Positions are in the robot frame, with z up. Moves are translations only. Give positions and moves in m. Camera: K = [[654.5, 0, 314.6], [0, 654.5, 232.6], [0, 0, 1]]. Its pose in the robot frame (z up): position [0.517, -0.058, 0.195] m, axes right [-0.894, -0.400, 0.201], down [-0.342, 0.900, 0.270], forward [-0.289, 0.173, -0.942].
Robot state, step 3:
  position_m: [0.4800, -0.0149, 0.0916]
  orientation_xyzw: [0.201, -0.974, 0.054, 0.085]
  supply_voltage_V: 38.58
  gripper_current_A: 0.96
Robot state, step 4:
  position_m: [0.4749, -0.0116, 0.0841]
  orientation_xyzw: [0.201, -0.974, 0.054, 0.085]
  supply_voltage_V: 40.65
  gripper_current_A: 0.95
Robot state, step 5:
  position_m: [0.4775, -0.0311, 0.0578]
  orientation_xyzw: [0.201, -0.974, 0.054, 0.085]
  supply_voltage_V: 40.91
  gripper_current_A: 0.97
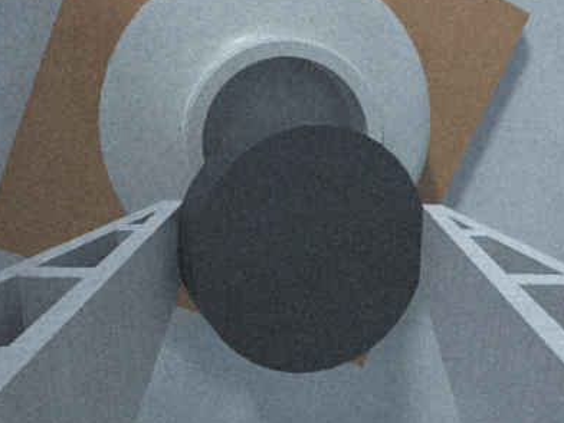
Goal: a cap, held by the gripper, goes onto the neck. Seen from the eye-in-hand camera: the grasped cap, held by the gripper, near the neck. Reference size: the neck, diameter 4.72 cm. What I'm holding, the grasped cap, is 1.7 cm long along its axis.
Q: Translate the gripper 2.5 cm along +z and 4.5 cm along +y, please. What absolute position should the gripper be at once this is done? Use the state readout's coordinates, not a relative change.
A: [0.4775, 0.0139, 0.0828]

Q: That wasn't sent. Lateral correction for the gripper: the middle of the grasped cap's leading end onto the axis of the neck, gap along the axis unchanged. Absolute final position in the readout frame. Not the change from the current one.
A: [0.4849, -0.0500, 0.0578]
